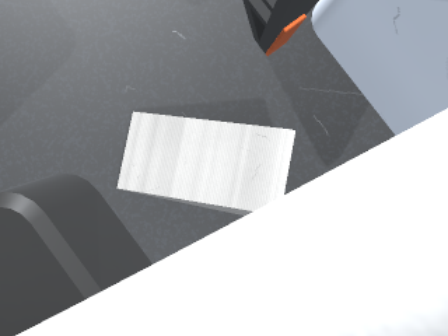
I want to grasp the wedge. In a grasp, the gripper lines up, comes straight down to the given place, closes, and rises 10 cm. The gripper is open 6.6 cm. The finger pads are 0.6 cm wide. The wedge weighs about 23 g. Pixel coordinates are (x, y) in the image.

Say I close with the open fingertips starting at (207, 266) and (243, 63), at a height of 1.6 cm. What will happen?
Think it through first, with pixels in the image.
Way in: clear.
The fingers overlap it by 1.1 cm from their tips.
Width at the pads: 2.5 cm
Once gripped, the pads press on it head-on.
Weight: about 23 g
Center of mass: (221, 167), 0.1 cm horizontally from the middle of where it's gripped
The pads can hold that.
Answer: It's held firmly, and lifts cleanly.
